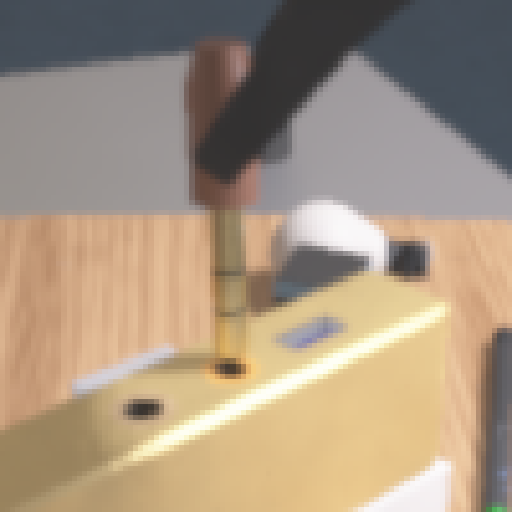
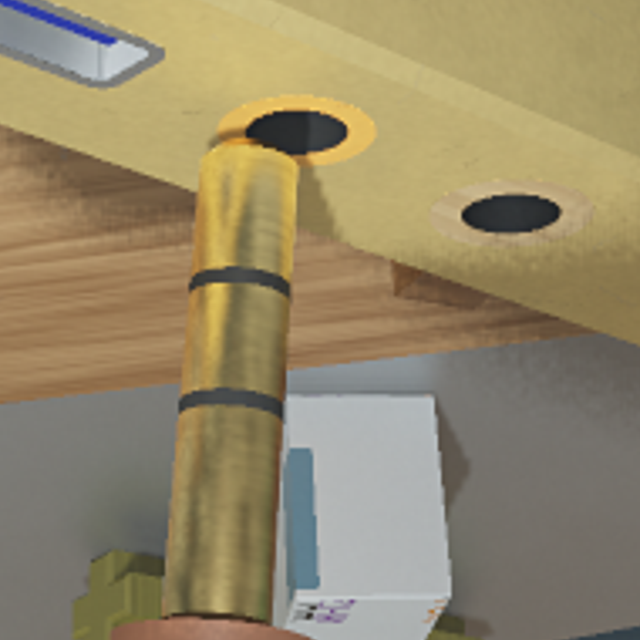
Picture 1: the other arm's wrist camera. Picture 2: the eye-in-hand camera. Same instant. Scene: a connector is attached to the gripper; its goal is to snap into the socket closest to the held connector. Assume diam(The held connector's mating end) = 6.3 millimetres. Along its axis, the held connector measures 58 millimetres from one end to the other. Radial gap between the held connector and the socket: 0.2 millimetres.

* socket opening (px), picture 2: (296, 132)
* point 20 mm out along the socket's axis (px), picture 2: (296, 438)
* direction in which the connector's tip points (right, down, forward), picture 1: [0.04, 0.84, 0.53]
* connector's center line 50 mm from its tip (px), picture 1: (220, 86)
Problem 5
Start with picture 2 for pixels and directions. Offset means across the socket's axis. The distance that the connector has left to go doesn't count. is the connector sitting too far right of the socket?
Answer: no
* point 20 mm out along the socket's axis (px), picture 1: (227, 268)
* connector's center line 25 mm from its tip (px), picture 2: (221, 550)
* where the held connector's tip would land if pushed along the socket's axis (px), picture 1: (231, 361)
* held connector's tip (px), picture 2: (250, 152)
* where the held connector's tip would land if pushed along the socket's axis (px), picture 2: (250, 134)
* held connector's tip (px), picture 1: (231, 354)
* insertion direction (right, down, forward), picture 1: [0.03, 0.82, 0.58]
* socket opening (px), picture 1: (230, 369)
